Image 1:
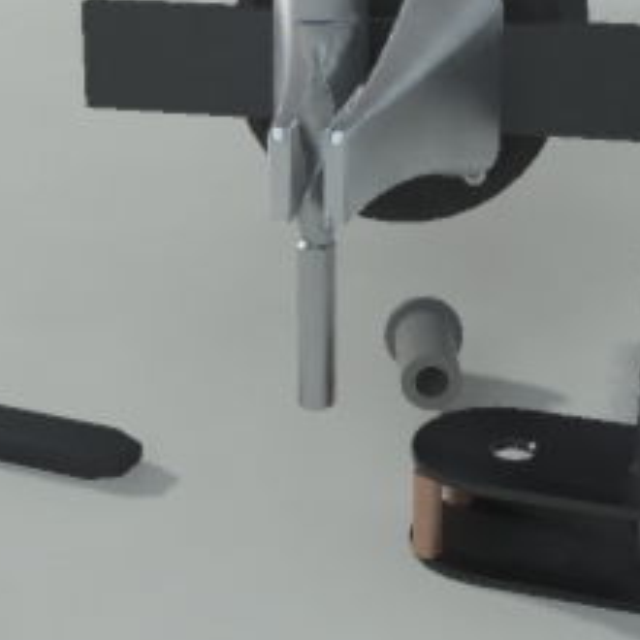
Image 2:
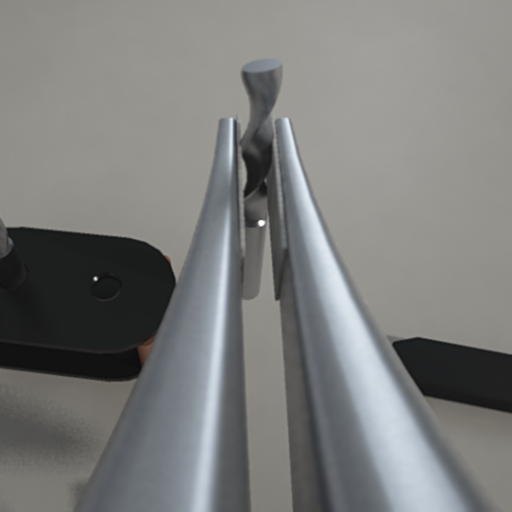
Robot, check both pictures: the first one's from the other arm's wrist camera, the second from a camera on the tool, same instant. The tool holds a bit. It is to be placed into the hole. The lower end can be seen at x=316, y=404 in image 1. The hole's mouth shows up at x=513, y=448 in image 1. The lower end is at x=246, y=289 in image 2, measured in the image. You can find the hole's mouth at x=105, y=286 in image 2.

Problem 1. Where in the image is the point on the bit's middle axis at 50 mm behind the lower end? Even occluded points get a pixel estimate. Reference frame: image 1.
x=316, y=128
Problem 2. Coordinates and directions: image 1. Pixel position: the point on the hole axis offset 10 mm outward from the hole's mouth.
x=515, y=394
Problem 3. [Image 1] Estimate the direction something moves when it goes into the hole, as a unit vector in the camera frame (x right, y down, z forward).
[0.00, 0.93, 0.36]
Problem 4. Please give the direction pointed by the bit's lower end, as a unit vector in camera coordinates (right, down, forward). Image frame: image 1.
[0.00, 0.93, 0.36]
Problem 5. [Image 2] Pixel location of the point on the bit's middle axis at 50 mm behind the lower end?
x=256, y=145
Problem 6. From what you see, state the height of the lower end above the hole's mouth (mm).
3.4 mm
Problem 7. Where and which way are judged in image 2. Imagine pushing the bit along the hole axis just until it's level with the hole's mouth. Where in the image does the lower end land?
x=245, y=296
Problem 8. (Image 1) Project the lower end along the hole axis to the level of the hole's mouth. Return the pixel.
x=316, y=422
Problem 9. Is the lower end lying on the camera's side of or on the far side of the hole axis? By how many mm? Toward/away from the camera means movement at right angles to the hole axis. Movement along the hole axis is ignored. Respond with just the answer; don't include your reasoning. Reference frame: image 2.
camera's side, 7.9 mm
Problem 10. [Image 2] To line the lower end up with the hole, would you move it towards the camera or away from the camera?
away
